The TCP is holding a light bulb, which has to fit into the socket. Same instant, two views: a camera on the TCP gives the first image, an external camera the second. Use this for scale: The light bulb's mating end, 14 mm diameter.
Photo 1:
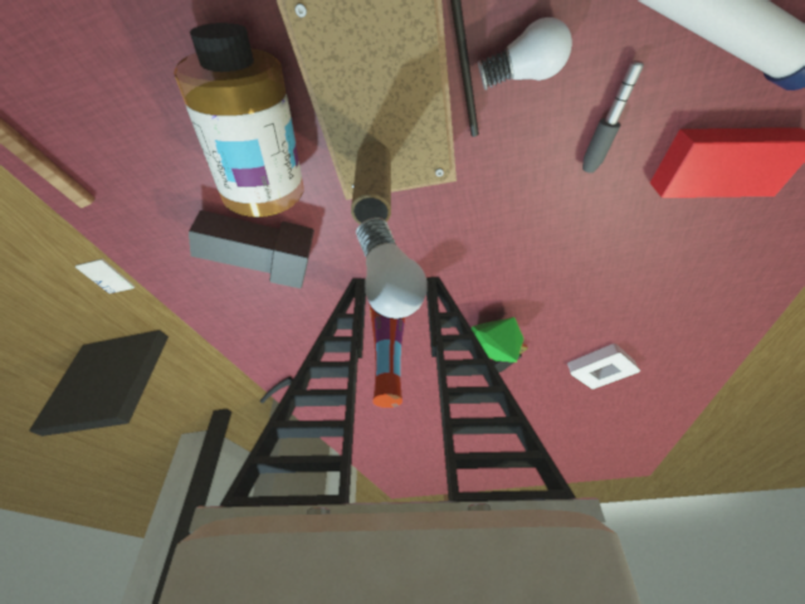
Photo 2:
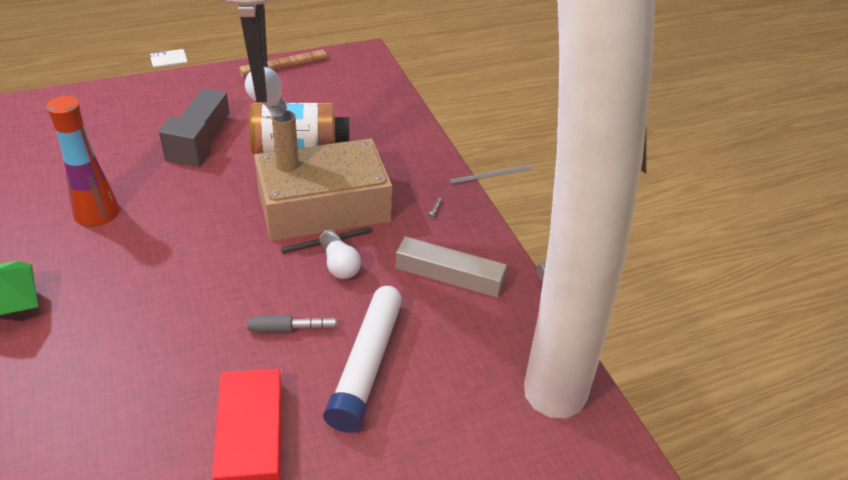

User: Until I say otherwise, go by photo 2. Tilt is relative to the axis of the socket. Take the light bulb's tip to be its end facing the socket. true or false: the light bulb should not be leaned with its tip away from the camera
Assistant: true
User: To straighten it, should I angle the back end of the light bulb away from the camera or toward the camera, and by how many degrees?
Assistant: Away from the camera, 19.9 degrees
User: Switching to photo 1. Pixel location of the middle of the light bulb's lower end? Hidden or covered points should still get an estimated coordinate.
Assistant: x=371, y=227
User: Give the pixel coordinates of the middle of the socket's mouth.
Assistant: x=371, y=212
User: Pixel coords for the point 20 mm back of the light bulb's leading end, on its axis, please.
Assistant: x=387, y=266
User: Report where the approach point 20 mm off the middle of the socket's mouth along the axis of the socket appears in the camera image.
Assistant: x=369, y=243
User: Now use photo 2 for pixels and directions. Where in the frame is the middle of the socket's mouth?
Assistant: x=283, y=116
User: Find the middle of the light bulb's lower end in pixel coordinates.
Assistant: x=277, y=109
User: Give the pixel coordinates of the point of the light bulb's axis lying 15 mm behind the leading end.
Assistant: x=270, y=97
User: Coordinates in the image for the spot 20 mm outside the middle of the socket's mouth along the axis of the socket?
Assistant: x=281, y=92
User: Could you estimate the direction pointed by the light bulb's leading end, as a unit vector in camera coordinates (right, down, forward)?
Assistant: [0.16, 0.40, 0.90]
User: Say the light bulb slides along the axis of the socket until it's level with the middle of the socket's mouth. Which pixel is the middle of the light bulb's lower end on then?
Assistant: x=278, y=116
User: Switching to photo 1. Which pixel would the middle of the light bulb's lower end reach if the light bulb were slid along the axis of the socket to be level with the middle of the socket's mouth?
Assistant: x=371, y=219
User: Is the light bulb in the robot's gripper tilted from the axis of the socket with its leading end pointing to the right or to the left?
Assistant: left
